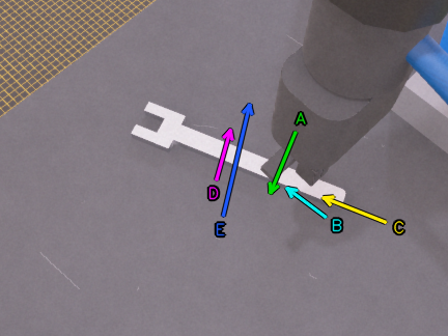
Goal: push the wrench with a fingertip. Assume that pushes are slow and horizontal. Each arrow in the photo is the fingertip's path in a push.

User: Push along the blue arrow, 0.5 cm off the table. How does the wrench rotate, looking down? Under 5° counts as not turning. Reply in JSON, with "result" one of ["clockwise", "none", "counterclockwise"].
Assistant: {"result": "counterclockwise"}
